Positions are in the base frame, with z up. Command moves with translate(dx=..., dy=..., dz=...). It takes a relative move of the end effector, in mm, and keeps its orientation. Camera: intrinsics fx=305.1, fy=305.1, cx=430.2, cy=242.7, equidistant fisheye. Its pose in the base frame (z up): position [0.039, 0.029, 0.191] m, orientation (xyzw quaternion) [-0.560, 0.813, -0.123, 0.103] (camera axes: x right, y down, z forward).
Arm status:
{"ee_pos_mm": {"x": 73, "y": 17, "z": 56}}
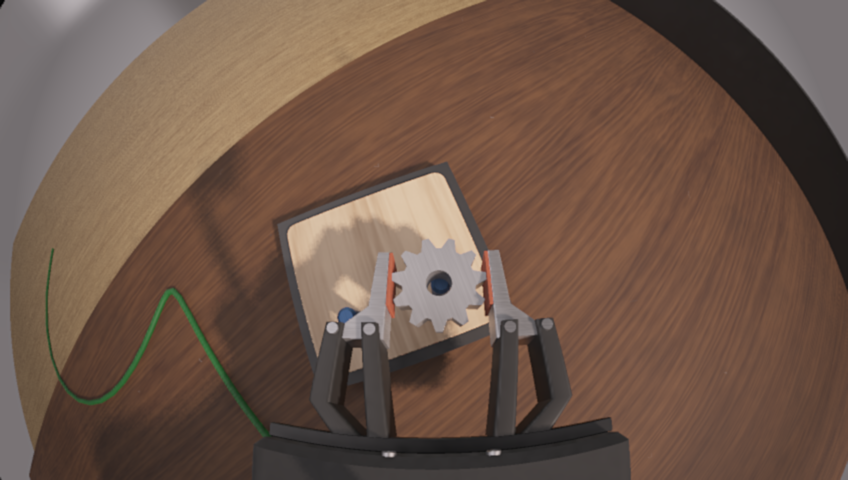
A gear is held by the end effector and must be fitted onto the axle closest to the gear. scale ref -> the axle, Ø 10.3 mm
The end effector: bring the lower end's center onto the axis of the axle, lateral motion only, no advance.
translate(dx=3, dy=-2, dz=0)

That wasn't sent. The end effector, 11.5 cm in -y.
translate(dx=0, dy=-115, dz=0)
